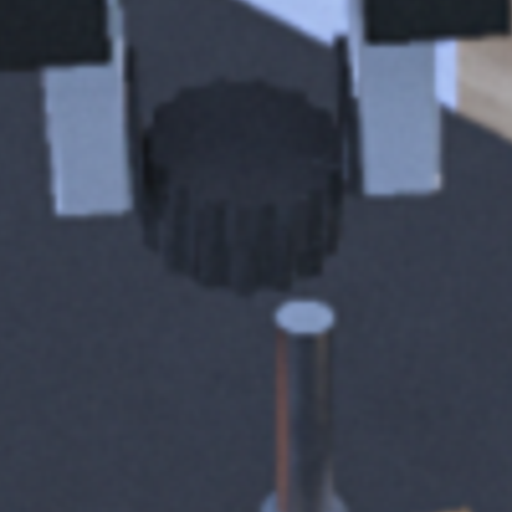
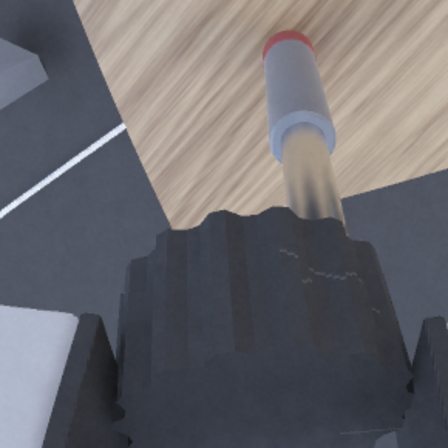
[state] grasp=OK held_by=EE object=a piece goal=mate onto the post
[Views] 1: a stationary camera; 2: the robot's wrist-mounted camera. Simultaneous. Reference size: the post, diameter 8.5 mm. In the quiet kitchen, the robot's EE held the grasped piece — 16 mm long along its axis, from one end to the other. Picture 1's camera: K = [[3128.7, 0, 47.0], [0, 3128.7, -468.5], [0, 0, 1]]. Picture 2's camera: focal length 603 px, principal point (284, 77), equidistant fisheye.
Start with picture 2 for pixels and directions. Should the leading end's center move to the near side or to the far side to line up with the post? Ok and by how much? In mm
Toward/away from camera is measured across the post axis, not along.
Far side, 6.4 mm
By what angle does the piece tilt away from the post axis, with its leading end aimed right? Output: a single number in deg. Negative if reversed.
-3.1
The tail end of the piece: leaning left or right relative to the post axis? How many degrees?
Right, 3.1°
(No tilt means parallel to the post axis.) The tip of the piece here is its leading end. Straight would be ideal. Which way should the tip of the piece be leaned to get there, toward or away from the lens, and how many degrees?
Away from the lens, 8.6°
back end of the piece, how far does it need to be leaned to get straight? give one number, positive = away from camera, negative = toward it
-8.6°
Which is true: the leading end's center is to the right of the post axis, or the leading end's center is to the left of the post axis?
Left
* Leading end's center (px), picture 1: (238, 227)
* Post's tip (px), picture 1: (304, 317)
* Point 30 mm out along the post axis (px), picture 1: (305, 142)
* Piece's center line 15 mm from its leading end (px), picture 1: (245, 148)
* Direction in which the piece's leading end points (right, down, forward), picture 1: [-0.04, 0.88, 0.46]
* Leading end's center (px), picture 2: (253, 299)
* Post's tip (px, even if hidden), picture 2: (323, 264)
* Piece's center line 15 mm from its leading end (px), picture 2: (266, 413)
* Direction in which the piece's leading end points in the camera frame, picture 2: [-0.12, -0.53, 0.84]
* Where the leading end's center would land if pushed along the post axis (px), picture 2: (252, 234)
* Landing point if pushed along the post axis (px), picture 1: (239, 297)
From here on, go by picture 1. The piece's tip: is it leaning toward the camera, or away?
away
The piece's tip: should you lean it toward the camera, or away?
toward
